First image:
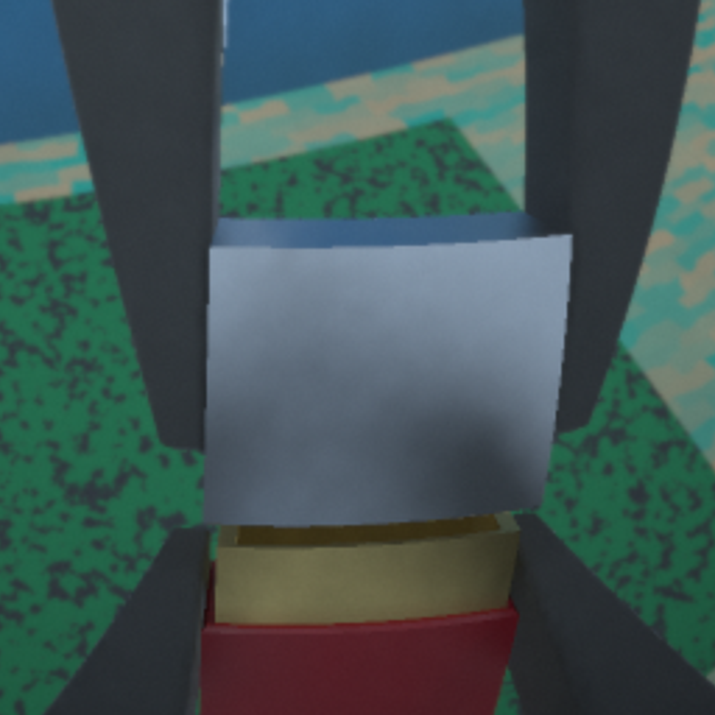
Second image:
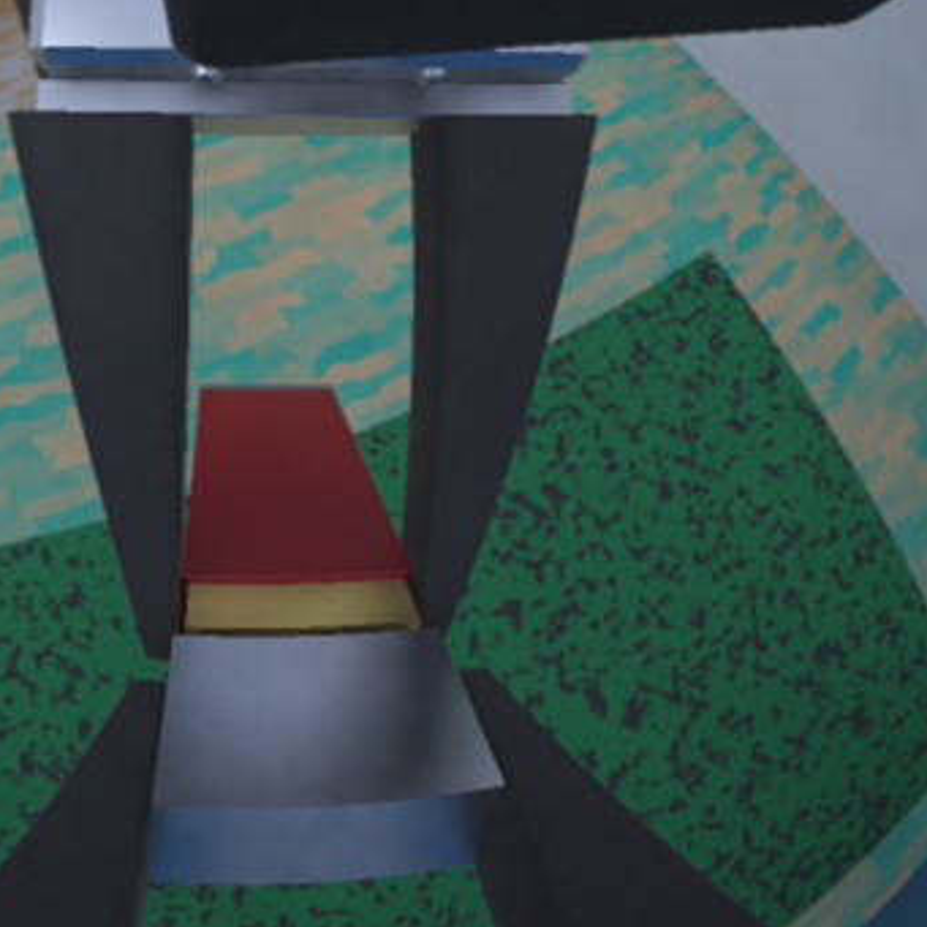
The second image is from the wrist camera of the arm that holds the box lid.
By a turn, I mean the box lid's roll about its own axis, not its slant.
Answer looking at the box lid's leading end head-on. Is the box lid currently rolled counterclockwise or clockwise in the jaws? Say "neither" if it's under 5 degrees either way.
neither
